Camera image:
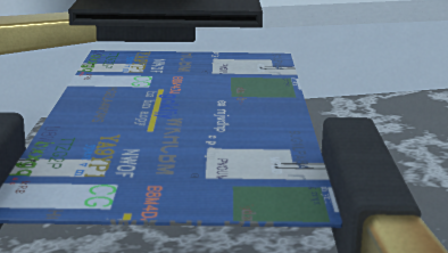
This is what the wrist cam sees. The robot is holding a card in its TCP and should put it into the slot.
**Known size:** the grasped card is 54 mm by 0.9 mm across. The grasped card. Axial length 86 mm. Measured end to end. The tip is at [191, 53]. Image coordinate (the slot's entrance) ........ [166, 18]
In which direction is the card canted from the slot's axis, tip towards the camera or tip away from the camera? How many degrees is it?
0°
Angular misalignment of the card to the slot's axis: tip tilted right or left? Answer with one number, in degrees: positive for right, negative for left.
1
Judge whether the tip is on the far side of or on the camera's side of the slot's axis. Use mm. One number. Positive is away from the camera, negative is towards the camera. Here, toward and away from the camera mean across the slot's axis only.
2.2
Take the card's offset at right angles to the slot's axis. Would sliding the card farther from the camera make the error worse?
Yes
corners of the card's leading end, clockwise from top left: [96, 50], [285, 53], [285, 56], [96, 53]
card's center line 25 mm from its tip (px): [185, 84]
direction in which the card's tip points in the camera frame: [-0.01, -0.29, 0.96]
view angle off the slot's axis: 15°
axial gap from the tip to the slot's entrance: 22.4 mm
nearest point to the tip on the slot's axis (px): [160, 39]
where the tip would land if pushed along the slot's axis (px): [193, 30]
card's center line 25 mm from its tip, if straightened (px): [187, 84]
